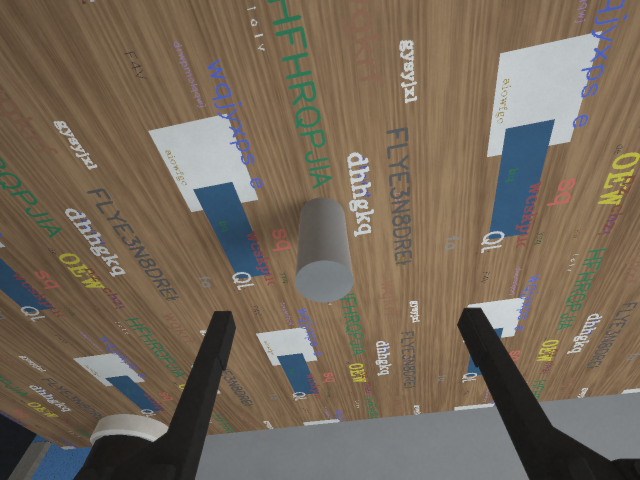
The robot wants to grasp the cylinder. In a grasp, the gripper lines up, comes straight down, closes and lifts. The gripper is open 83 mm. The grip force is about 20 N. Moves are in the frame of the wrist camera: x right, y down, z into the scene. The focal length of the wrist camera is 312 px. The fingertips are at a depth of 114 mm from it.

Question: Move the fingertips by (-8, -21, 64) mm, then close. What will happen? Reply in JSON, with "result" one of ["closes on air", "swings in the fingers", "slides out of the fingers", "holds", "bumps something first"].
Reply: {"result": "holds"}

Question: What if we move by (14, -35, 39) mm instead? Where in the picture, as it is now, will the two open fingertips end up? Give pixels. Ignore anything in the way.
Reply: (284, 227) and (452, 225)

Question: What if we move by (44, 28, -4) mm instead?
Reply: (354, 402) and (588, 398)

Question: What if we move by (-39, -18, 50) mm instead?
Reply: (186, 260) and (344, 258)

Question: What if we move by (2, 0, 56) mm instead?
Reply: (266, 293) and (418, 291)

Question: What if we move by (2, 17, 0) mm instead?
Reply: (238, 366) and (464, 363)

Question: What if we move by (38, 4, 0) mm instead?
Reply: (336, 330) and (562, 327)

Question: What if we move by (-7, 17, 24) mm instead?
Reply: (232, 343) and (419, 341)

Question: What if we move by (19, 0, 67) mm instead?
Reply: (297, 290) and (440, 288)
